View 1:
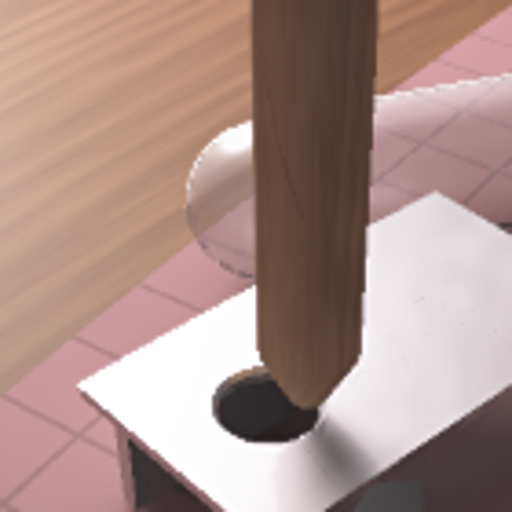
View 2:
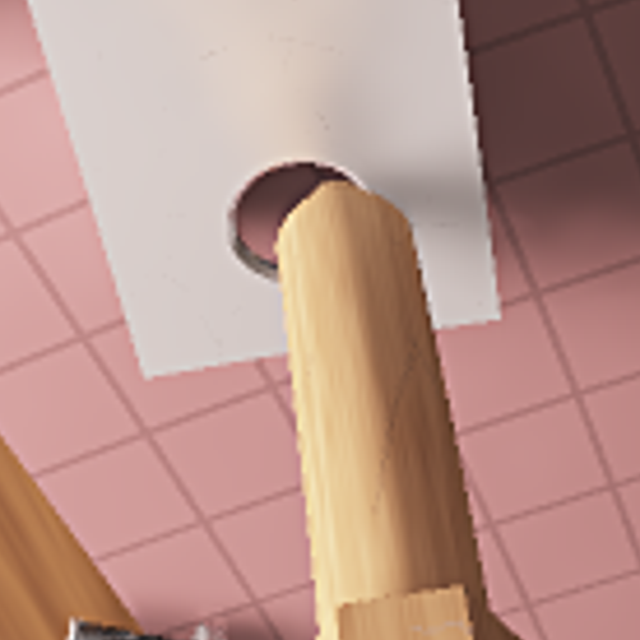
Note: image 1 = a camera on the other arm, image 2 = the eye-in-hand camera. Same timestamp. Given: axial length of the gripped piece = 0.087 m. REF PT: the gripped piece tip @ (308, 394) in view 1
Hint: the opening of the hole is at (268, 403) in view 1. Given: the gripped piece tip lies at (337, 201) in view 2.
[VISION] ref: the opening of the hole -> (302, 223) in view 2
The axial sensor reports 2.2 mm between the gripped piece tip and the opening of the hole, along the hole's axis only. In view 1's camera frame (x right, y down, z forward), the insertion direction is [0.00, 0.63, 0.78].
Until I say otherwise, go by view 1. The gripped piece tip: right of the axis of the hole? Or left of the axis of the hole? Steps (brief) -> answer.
Tip at (308, 394), hole at (268, 403)
Gap along the axis ≈ 2.2 mm
Pushed straight in, it lands at (308, 406)
Its miss has a component of 39.5 px right
Scale that way ≈ 7.71 px/mm
Offset = 39.5 / 7.71 = 5.1 mm
Final answer: Right
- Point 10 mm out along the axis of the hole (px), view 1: (267, 345)
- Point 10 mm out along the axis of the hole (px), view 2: (311, 281)
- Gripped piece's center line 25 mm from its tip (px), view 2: (364, 357)
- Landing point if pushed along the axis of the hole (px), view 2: (335, 189)
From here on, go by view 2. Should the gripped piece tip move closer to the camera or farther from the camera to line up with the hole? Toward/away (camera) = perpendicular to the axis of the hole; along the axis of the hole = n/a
Farther
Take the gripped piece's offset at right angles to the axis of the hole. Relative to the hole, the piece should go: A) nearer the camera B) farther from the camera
B
